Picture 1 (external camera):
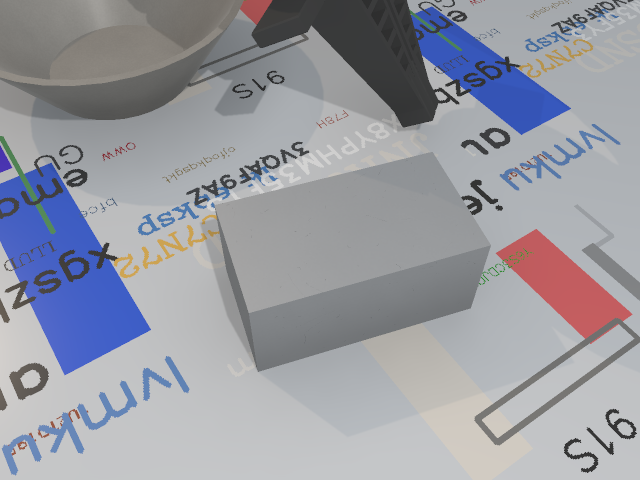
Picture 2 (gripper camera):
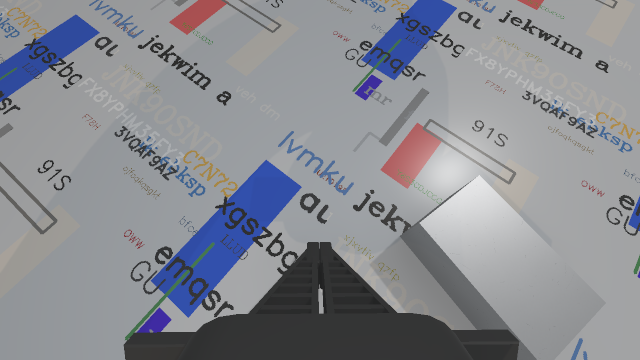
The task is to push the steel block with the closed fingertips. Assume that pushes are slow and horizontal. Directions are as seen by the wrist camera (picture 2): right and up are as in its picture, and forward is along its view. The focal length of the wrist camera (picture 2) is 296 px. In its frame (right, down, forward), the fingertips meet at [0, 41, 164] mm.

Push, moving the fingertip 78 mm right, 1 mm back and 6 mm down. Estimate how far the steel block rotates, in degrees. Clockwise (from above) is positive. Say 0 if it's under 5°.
13

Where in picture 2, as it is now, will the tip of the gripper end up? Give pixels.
[459, 264]

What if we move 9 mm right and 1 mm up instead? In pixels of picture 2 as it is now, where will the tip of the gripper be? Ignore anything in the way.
[335, 252]

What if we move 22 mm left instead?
[279, 253]

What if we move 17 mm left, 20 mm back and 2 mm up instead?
[284, 260]

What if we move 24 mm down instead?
[319, 296]
